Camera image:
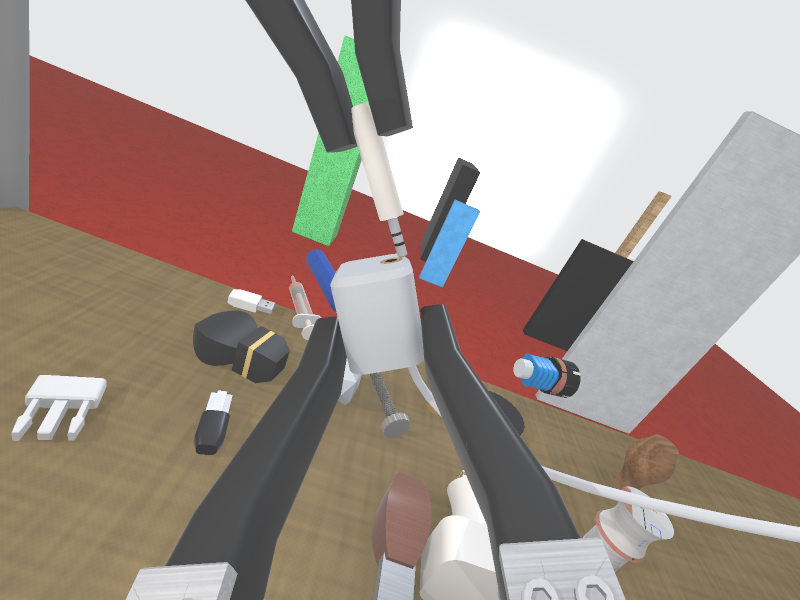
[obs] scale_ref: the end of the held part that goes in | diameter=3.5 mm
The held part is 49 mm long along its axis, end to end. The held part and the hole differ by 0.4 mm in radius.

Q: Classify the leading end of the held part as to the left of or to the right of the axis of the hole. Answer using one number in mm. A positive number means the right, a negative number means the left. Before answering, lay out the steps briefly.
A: Tip at (403, 256), hole at (391, 260)
Gap along the axis ≈ 0.3 mm
Pushed straight in, it lands at (403, 257)
Its miss has a component of 12.4 px to the right
Scale that way ≈ 2.88 px/mm
Offset = 12.4 / 2.88 = 4.3 mm
Answer: +4.3

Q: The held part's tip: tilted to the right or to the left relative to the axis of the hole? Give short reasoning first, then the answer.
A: Tip at (403, 256)
30 mm back along its center line: (377, 169)
If it were straight, that would be at (388, 166)
The difference has a component of 11.0 px to the left
At about 3.08 px/mm, that's 11.0 / 3.08 = 3.6 mm
Its tail end leans asin(3.6 / 30) = 7° that way, so its tip points to the right
Answer: right
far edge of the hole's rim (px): (391, 259)
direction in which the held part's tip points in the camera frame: [0.28, 0.91, 0.32]
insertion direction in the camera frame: [0.16, 0.93, 0.32]
